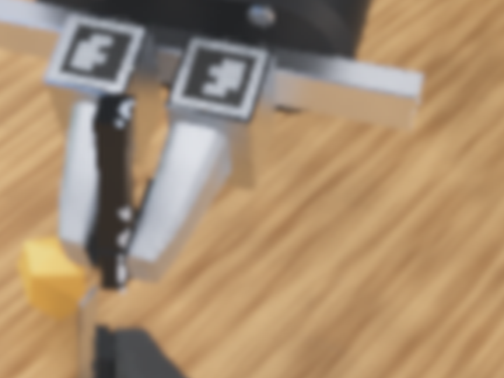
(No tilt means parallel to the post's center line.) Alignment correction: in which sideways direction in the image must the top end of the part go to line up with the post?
Right
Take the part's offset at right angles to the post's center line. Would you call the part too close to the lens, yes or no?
Yes
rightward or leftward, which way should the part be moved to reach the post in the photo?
leftward
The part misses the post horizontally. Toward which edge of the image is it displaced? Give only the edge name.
right
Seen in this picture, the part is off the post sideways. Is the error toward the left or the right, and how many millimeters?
Toward the right, 5.6 mm
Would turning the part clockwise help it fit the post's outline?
Yes.
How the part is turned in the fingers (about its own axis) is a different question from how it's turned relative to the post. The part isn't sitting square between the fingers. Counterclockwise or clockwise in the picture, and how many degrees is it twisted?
Counterclockwise, 9°
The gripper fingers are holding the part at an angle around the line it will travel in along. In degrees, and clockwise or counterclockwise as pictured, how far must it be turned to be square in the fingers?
9 degrees, clockwise
